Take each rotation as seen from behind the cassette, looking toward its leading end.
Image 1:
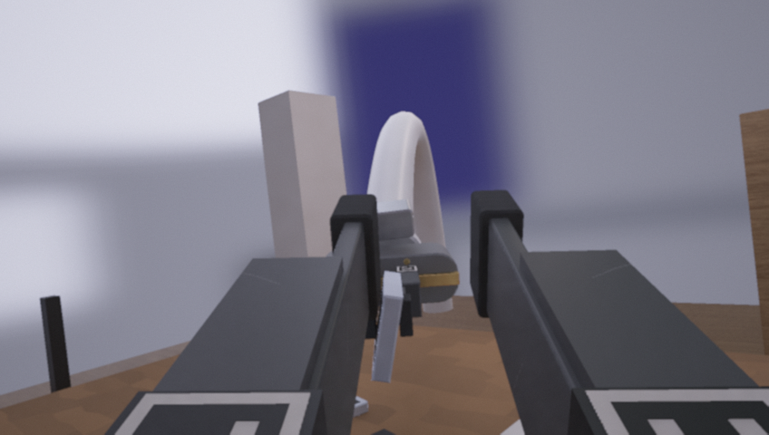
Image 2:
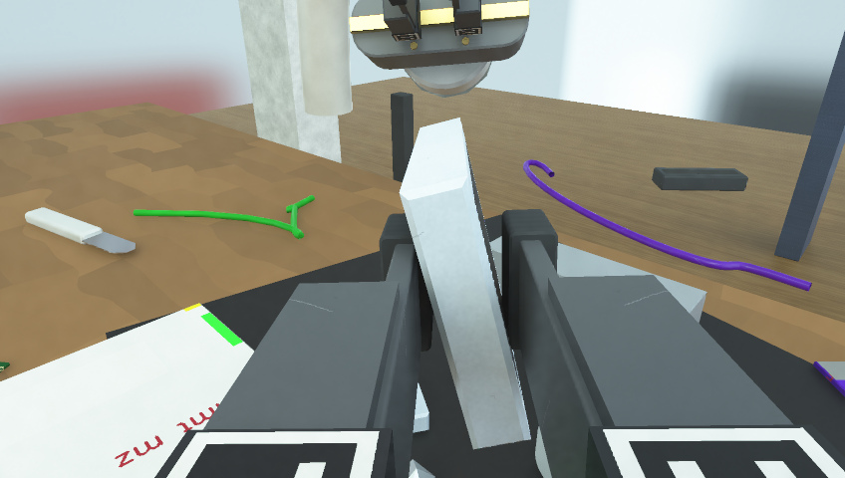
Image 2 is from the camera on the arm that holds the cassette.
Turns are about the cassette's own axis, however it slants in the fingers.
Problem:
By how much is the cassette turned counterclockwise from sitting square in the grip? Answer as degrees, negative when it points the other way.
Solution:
12
